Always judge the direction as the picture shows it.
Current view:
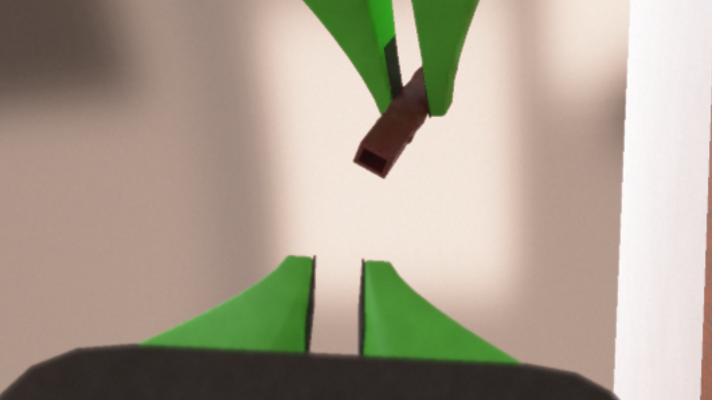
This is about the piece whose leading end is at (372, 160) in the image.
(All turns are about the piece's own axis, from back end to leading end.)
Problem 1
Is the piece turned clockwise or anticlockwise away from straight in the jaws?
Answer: clockwise
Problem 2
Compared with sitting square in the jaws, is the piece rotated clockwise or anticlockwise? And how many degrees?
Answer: 32° clockwise
